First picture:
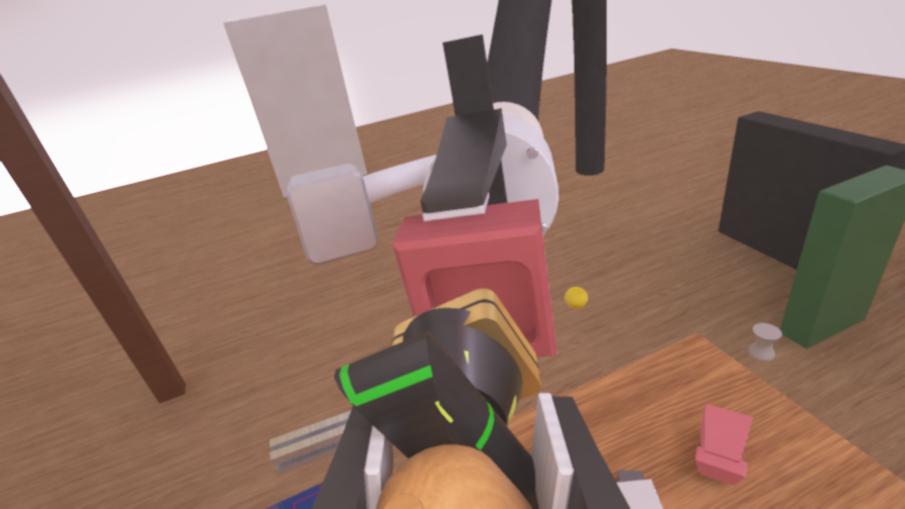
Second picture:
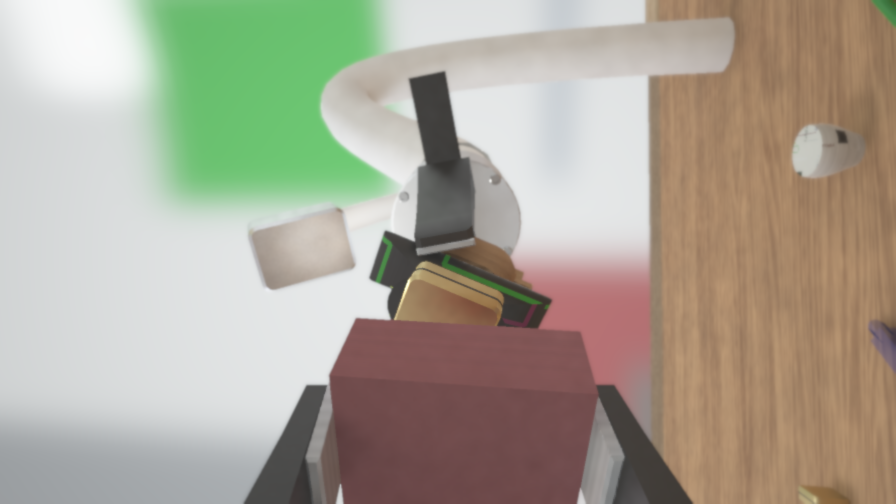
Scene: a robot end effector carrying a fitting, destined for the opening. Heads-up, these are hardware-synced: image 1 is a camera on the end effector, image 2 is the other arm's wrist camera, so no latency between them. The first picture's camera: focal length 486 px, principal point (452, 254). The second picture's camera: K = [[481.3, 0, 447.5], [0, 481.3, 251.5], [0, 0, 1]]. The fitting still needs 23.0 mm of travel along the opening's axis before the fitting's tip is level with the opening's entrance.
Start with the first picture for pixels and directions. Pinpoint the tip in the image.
(466, 340)
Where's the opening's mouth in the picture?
(481, 311)
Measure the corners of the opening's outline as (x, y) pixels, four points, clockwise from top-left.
(420, 273), (526, 262), (538, 347), (442, 354)
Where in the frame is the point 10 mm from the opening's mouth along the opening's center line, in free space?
(478, 335)
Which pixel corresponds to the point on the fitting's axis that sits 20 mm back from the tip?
(466, 418)
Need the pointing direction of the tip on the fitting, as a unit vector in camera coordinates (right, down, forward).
[0.02, -0.57, 0.82]
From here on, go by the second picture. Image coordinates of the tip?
(440, 332)
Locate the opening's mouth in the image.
(474, 401)
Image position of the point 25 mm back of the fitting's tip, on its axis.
(457, 290)
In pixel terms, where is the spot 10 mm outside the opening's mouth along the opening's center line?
(475, 369)
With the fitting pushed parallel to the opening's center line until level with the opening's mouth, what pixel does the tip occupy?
(429, 397)
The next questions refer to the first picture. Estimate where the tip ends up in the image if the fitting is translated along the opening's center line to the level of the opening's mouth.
(474, 282)
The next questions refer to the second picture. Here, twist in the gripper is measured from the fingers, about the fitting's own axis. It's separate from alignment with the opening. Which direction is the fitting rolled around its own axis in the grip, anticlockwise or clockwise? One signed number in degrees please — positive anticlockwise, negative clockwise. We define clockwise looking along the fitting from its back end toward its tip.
32
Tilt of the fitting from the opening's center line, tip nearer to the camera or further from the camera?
nearer
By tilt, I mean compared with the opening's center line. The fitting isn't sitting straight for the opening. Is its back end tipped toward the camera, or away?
Away
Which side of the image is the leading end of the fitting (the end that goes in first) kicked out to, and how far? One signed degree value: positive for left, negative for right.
6°
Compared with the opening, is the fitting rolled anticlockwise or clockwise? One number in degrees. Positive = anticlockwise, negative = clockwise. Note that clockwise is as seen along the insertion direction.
19
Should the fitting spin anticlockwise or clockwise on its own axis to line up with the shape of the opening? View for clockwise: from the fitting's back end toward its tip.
clockwise
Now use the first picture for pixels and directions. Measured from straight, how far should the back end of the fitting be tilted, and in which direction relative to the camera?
4°, toward the camera
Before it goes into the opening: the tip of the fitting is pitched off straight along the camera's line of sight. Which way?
Toward the lens
